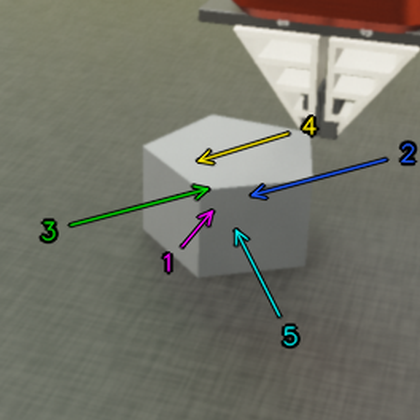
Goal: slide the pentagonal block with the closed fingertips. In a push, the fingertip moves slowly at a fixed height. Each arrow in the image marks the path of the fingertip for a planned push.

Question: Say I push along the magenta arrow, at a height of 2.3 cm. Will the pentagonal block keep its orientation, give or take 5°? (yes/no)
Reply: yes

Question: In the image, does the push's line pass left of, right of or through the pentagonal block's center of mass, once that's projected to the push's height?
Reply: Through it

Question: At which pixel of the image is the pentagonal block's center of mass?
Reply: (233, 193)

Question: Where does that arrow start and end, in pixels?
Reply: From (182, 246) to (211, 211)
